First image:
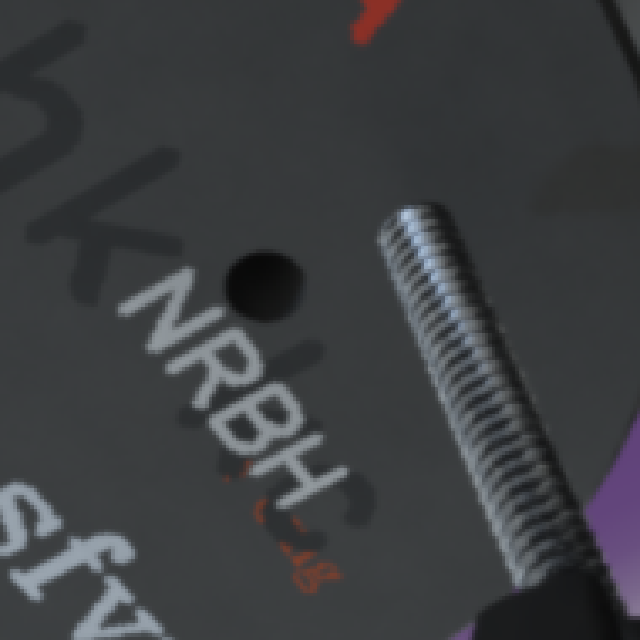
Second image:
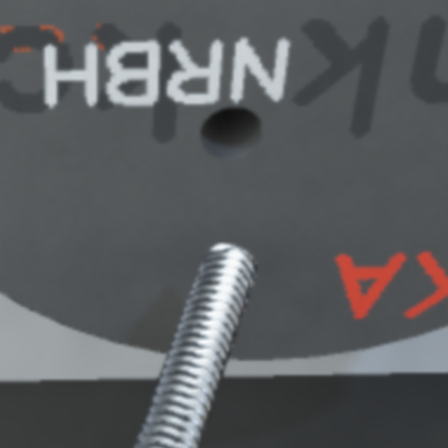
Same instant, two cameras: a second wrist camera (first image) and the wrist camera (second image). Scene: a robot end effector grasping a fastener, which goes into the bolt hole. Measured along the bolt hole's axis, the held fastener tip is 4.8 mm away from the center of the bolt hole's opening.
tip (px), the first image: (415,229)
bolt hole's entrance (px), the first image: (265,287)
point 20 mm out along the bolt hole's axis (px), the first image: (266,433)
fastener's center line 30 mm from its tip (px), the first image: (550,548)
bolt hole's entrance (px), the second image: (231,133)
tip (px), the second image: (231,263)
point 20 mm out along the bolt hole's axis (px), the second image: (257,258)
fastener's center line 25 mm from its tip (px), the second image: (169,436)
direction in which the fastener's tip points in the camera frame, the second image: [0.34, -0.67, 0.66]
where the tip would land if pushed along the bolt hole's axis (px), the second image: (225,235)
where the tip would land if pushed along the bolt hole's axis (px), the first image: (410,199)
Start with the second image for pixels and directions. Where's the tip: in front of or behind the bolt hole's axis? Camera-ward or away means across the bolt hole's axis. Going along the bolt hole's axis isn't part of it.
behind
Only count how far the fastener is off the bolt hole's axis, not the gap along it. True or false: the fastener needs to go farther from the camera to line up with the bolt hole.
False
